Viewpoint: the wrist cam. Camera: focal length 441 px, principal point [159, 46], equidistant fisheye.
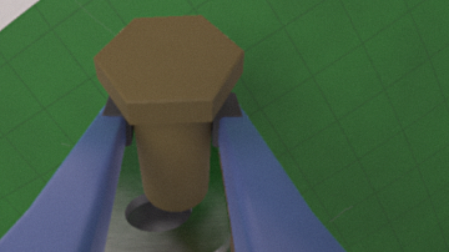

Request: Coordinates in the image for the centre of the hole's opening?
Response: [158, 210]

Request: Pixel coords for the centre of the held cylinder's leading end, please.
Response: [175, 183]

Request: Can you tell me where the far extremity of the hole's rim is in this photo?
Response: [156, 190]

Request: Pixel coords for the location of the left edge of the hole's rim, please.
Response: [124, 213]

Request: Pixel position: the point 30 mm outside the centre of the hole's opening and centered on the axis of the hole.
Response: [148, 135]

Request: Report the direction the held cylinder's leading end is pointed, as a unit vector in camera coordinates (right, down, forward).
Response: [0.06, 0.78, 0.62]

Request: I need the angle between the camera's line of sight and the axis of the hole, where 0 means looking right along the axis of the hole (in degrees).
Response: 52

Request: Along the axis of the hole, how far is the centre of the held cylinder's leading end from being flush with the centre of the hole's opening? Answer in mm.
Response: 9.3 mm

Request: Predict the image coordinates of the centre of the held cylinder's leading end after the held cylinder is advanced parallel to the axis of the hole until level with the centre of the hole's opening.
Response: [177, 204]

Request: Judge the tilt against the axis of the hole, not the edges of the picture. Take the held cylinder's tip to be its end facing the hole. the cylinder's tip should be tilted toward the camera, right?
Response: yes

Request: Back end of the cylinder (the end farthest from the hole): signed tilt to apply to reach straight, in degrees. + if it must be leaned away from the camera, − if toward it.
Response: 21°

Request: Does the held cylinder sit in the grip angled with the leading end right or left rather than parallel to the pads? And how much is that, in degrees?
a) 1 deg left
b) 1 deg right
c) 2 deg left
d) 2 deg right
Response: d

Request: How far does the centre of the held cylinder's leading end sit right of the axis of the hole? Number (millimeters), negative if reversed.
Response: 7.0

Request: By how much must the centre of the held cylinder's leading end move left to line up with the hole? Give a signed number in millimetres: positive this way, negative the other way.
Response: 7.0
